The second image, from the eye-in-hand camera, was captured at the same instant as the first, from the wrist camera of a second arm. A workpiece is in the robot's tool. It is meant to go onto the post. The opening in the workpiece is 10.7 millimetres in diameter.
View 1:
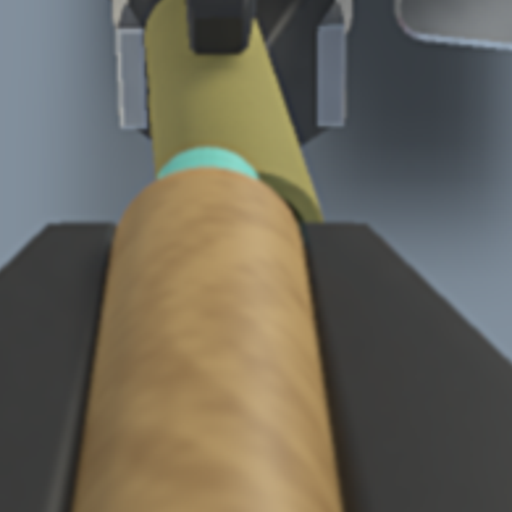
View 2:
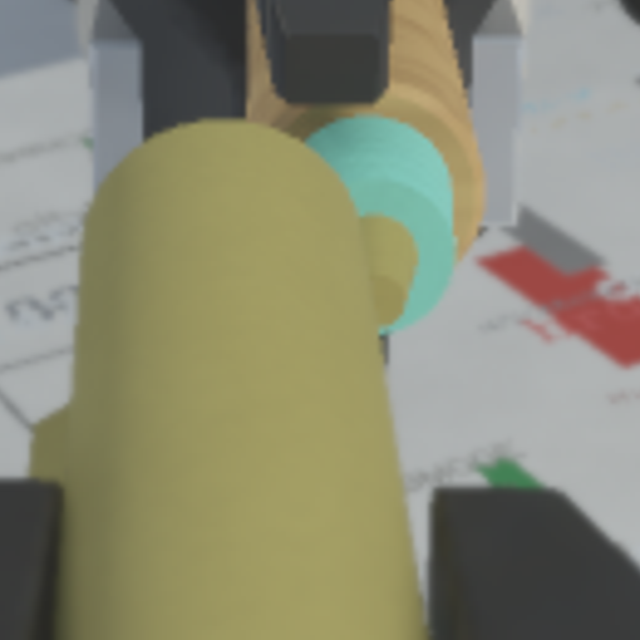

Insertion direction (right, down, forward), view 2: [0.03, -0.40, 0.92]
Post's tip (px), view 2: [377, 301]
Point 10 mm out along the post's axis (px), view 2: [385, 378]
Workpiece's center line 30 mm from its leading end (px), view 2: [236, 561]
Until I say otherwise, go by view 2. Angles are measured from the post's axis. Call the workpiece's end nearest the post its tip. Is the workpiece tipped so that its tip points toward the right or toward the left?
Its tip points toward the left.
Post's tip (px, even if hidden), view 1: [207, 169]
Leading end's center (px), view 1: [246, 248]
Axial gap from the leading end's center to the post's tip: 2 mm
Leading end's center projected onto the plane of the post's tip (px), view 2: [222, 239]
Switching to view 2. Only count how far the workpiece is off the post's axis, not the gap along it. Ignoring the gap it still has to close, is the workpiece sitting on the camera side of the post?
Yes
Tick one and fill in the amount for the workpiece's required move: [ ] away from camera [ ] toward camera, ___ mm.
Away from camera, 4 mm
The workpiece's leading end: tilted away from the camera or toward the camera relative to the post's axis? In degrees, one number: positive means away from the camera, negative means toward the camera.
-4
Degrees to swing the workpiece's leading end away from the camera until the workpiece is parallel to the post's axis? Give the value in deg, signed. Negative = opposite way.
4
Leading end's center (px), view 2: [221, 250]
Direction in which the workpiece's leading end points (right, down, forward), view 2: [-0.01, -0.46, 0.89]
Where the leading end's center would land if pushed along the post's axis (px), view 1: [247, 256]
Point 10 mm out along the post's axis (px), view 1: [207, 128]
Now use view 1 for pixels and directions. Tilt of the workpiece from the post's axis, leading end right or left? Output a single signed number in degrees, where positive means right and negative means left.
4
